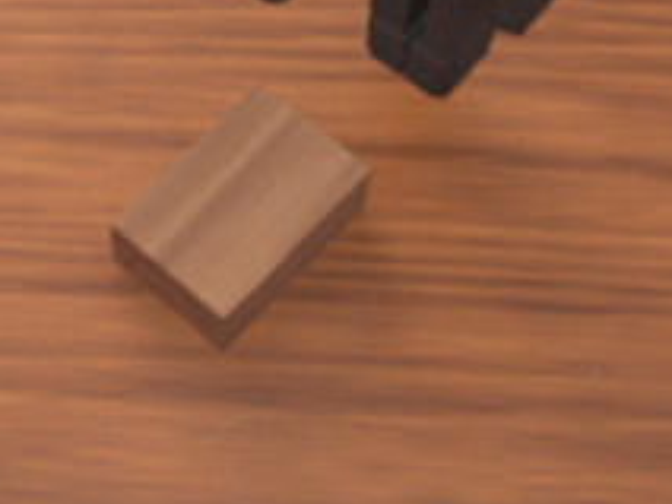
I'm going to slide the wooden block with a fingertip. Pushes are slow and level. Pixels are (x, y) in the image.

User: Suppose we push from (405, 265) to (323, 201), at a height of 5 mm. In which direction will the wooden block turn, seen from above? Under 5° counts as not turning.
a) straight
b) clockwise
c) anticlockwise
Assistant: c
